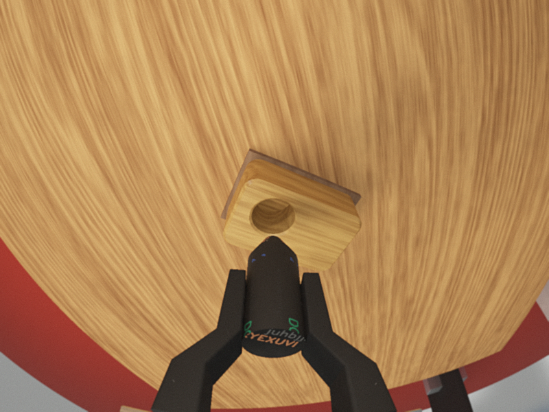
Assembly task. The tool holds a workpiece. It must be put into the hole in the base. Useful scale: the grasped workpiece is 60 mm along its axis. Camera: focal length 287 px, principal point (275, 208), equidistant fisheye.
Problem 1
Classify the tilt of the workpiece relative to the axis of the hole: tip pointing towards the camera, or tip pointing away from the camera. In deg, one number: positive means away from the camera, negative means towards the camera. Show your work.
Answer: Tip at (272, 242)
50 mm back along its center line: (273, 323)
If it were straight, that would be at (273, 323)
The difference has a component of 0.0 px away from the camera
At about 1.3 px/mm, that's 0.0 / 1.3 = 0.0 mm
Its back end leans asin(0.0 / 50) = 0° that way
=> 0
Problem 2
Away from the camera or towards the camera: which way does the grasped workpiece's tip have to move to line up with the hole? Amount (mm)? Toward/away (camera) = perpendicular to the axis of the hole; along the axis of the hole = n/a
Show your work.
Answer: Tip at (272, 242), hole at (273, 218)
Gap along the axis ≈ 16.5 mm
Pushed straight in, it lands at (272, 223)
Its miss has a component of 5.0 px away from the camera
Scale that way ≈ 1.4 px/mm
Offset = 5.0 / 1.4 = 3.6 mm
=> Towards, 3.6 mm
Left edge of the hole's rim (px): (251, 218)
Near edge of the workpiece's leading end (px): (272, 235)
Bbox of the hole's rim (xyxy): [251, 199, 295, 235]
